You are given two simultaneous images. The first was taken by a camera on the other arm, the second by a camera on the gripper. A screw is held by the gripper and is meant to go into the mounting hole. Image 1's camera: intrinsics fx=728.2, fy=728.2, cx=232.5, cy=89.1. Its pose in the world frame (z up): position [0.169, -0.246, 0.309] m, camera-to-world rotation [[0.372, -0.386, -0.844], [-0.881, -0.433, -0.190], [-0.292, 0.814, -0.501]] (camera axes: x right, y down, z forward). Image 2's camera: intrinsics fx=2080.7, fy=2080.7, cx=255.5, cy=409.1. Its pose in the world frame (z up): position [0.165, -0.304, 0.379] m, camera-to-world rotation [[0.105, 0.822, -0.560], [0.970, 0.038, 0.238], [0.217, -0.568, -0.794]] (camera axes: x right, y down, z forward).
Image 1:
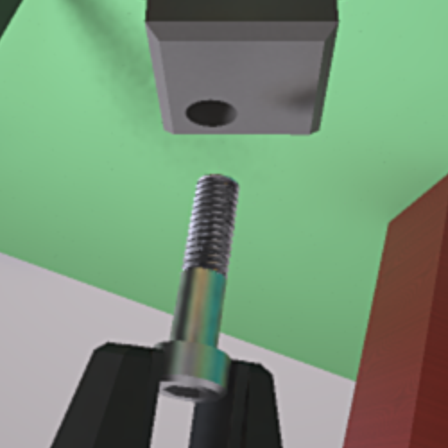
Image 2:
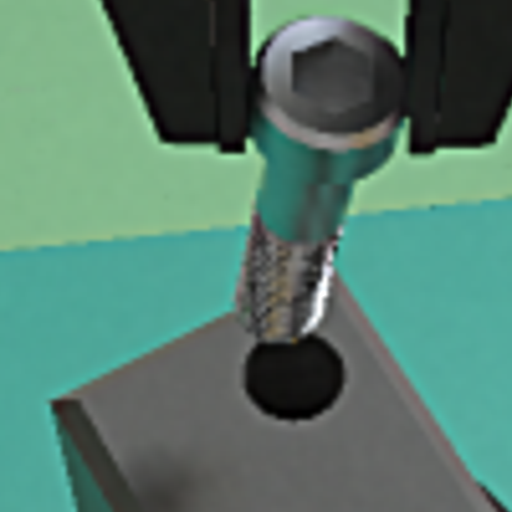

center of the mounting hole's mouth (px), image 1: [211, 113]
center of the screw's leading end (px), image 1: [218, 183]
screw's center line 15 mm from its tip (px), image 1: [201, 289]
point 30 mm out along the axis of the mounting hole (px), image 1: [205, 325]
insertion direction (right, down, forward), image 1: [0.01, -0.84, 0.55]
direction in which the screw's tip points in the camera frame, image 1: [0.13, -0.80, 0.59]
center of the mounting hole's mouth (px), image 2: [293, 375]
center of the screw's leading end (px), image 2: [276, 307]
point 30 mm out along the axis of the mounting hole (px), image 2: [290, 146]
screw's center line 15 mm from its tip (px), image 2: [305, 190]
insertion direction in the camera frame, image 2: [0.02, 0.44, 0.90]
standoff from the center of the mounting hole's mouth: 11 mm
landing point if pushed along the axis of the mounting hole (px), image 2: [278, 381]
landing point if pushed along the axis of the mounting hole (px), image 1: [220, 114]

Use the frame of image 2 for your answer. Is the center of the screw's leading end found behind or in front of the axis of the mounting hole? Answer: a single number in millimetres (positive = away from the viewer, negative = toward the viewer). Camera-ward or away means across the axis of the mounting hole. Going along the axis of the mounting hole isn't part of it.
-1

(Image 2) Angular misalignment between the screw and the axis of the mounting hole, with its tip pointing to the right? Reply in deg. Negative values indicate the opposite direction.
-7.7

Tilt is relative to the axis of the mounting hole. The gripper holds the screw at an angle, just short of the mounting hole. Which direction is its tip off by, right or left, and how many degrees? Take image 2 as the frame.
Left, 7.7 degrees

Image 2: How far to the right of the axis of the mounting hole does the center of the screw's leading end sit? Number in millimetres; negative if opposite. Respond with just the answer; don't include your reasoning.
-1

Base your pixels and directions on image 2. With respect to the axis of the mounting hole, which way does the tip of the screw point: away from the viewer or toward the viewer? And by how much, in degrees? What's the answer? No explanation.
0.0°
